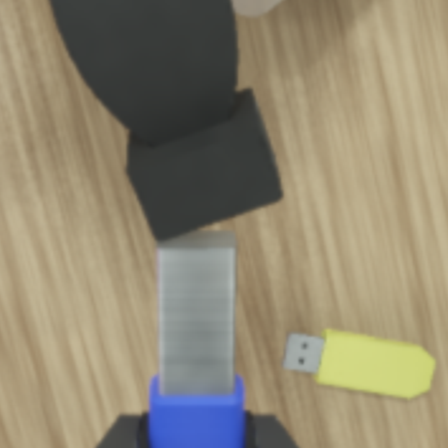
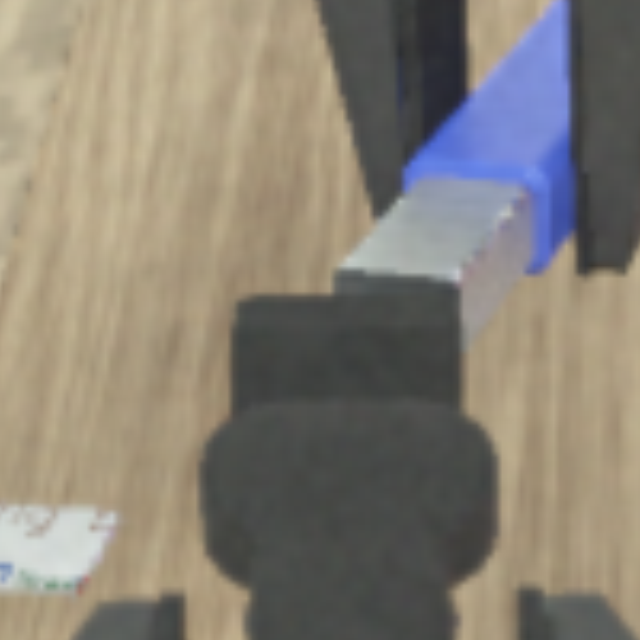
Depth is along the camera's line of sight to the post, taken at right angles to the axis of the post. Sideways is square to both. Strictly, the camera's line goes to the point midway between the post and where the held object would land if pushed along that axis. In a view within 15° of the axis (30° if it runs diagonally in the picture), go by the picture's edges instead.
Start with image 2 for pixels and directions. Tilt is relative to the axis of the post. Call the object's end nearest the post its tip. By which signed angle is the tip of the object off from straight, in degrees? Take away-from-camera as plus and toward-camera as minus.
+19.1°

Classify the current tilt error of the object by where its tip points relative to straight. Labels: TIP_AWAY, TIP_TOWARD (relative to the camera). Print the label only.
TIP_AWAY

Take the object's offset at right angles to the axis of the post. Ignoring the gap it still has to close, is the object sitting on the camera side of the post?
No

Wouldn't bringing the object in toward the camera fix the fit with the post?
Yes

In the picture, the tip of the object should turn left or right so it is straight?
right

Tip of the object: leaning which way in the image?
Left

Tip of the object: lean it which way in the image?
Right
